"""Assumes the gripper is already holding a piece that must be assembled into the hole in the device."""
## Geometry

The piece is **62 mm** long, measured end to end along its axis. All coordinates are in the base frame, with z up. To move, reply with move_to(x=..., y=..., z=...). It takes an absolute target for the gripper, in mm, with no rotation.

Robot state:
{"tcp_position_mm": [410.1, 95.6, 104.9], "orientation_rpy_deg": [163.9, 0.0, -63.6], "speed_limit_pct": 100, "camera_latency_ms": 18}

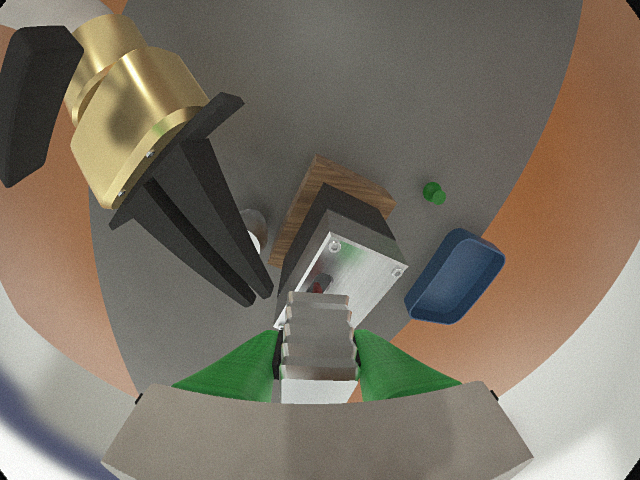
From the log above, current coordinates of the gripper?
[410.1, 95.6, 104.9]

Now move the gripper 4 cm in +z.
move_to(x=410.1, y=95.6, z=144.9)

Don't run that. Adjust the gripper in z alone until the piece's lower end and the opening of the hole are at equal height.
move_to(x=410.1, y=95.6, z=103.0)
